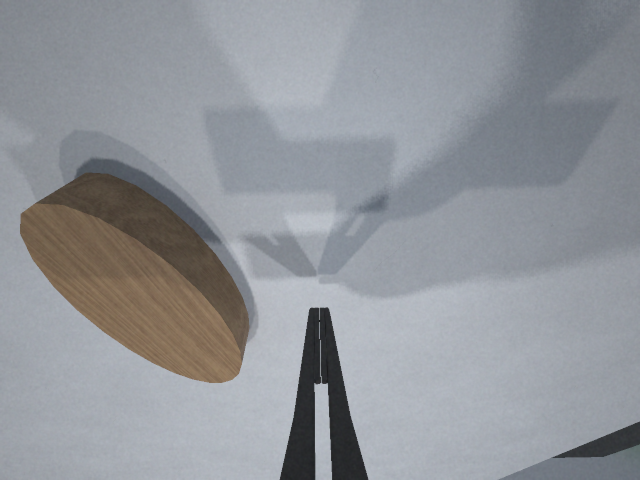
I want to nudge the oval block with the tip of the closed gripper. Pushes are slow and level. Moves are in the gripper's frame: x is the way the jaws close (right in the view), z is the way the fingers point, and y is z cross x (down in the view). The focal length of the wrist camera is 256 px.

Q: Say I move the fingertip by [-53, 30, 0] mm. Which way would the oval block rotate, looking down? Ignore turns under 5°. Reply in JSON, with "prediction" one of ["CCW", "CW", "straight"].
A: {"prediction": "CW"}

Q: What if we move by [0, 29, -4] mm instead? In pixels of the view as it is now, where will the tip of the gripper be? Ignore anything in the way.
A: [320, 351]

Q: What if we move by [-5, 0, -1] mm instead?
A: [308, 312]
